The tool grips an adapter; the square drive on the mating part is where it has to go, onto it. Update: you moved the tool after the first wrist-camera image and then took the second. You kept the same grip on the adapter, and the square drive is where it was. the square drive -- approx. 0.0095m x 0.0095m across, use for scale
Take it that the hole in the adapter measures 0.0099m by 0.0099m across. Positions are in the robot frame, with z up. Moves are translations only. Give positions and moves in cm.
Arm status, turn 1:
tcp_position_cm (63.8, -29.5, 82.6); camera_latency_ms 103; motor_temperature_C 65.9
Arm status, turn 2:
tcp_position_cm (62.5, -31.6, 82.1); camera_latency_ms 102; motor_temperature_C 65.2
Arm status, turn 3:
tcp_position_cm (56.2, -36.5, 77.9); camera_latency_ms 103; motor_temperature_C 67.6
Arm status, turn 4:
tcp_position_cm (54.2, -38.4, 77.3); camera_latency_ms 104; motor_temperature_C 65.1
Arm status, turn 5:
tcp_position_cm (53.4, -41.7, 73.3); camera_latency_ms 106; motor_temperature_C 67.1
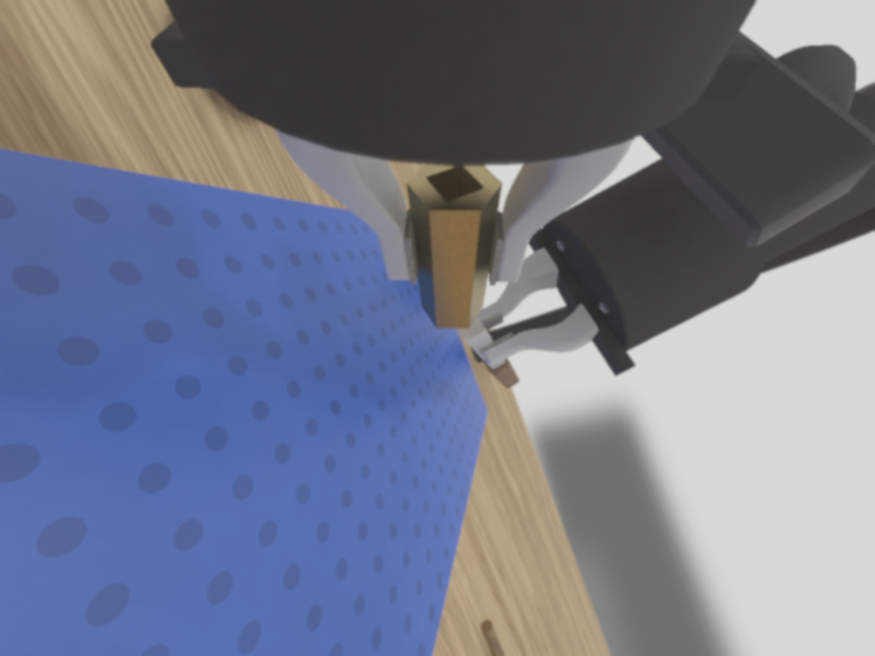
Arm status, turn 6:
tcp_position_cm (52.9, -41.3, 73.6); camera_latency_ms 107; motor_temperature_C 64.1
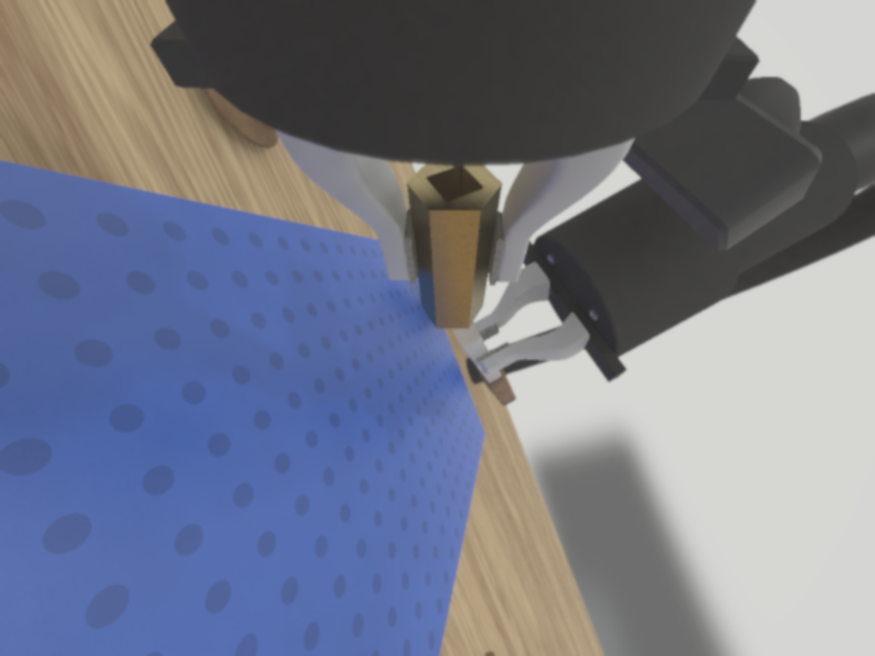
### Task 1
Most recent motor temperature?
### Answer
64.1 C

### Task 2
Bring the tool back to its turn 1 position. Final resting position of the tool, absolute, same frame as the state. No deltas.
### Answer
(63.8, -29.5, 82.6)
